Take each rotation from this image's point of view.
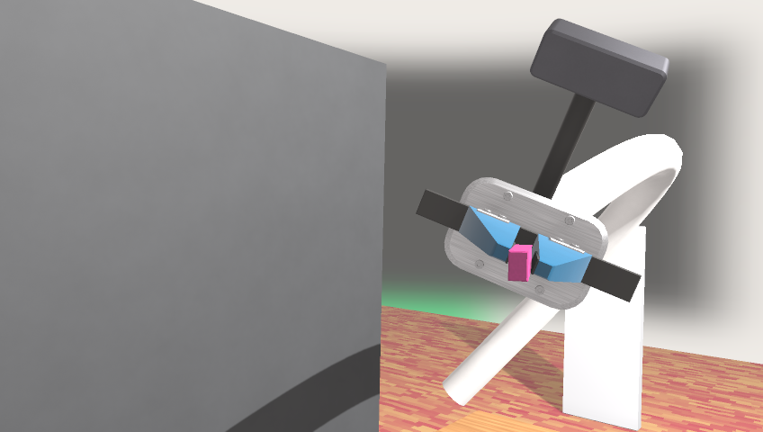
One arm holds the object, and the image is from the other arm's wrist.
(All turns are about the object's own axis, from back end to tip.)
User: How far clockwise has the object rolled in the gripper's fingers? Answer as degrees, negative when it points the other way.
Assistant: -21.0

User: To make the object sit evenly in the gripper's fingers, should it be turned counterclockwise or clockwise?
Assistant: clockwise
